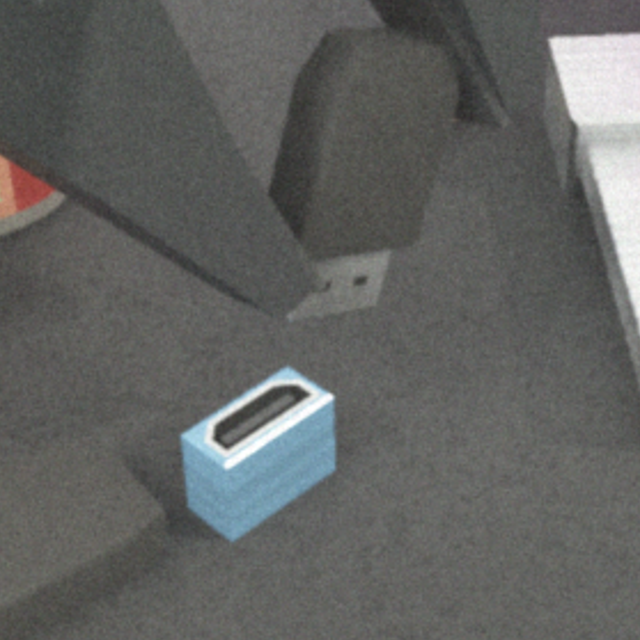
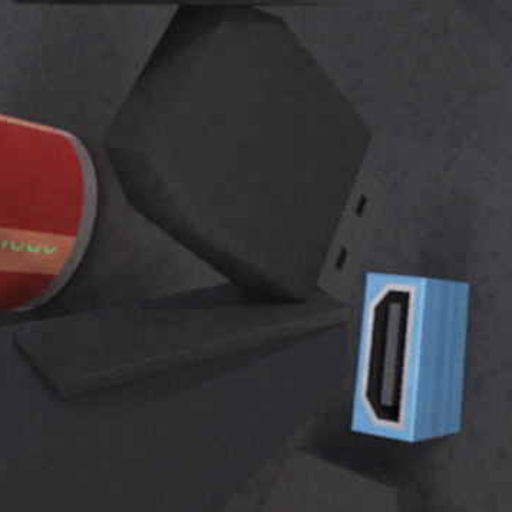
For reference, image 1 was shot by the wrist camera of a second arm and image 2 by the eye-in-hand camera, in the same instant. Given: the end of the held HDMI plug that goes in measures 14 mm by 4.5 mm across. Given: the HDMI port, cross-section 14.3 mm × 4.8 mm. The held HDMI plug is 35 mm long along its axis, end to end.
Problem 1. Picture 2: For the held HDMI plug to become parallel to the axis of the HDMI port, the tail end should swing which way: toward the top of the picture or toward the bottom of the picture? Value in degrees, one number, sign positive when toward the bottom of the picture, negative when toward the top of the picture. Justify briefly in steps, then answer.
Tip at [352, 246]
30 mm back along its center line: [200, 99]
If it were straight, that would be at [162, 214]
The difference has a component of 119.7 px toward the top of the picture
At about 11.77 px/mm, that's 119.7 / 11.77 = 10.2 mm
Its tail end leans asin(10.2 / 30) = 20° that way, so its tip points toward the bottom of the picture
=> 20

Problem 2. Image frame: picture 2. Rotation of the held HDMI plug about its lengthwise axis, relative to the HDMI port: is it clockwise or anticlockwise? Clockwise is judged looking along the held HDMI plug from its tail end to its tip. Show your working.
Across its tip, its midline runs from [329, 306] to [372, 190]
Matched to the HDMI port, that would run from [333, 307] to [368, 189]
So it's rolled about 4° clockwise
=> Clockwise

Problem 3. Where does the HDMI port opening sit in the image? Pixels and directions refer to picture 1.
[257, 413]

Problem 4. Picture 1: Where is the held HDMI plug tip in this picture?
[321, 306]

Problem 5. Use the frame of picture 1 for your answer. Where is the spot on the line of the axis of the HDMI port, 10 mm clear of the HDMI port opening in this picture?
[253, 351]

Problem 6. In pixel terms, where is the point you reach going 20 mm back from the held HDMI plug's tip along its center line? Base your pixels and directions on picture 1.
[360, 156]

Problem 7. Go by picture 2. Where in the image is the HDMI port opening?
[387, 353]

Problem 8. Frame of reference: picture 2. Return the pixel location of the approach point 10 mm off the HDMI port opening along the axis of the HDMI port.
[342, 354]

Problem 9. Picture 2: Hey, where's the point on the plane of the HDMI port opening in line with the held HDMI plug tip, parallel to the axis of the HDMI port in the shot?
[395, 253]

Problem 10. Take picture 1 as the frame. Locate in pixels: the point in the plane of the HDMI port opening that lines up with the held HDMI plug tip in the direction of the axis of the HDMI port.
[323, 369]
